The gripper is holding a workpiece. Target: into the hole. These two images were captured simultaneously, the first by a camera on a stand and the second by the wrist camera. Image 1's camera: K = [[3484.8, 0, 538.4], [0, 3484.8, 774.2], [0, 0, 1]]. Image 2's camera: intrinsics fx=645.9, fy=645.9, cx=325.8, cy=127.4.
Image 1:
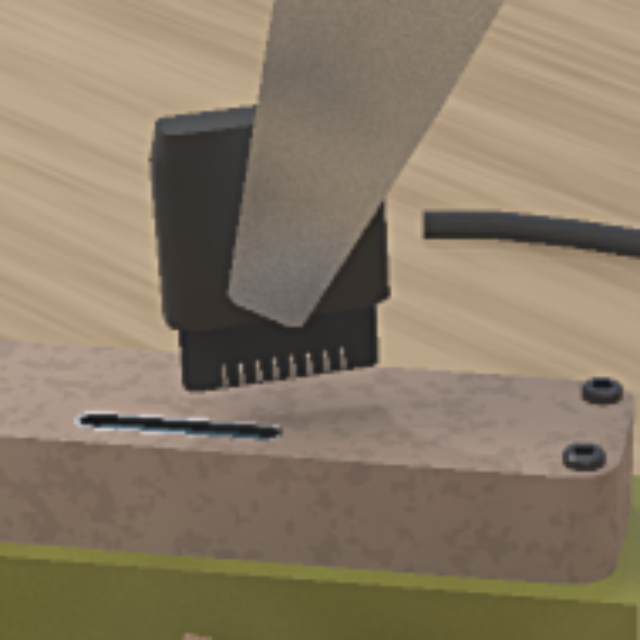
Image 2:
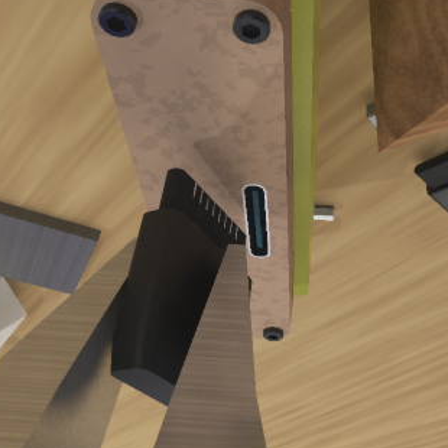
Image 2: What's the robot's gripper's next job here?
Swing the workpiece's rear end 2.1 deg nearer to the camera, pivoting on its leading end. Turn it 24.0 deg clockwise, as seen from its rear end. Move the workpiece 12.0 mm to the right and 12.7 mm further from the camera. Then slide it straight in.

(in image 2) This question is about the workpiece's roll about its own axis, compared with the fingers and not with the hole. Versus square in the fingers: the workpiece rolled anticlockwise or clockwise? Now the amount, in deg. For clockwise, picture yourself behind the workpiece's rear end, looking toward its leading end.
23.9 deg anticlockwise
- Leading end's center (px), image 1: (281, 374)
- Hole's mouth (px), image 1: (179, 426)
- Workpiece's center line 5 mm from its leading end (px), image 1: (279, 345)
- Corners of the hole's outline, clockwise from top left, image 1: (85, 413), (280, 427), (274, 440), (77, 426)
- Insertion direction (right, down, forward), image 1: [-0.02, 0.86, 0.52]
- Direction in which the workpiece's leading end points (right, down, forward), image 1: [0.02, 0.85, 0.53]
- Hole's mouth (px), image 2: (257, 223)
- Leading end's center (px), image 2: (209, 205)
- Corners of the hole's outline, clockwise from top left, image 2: (243, 185), (263, 186), (268, 256), (251, 255)
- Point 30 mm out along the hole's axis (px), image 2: (241, 336)
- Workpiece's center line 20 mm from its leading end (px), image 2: (195, 285)
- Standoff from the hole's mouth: 5.6 mm
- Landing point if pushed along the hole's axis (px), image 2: (213, 186)
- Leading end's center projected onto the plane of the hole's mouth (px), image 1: (282, 407)
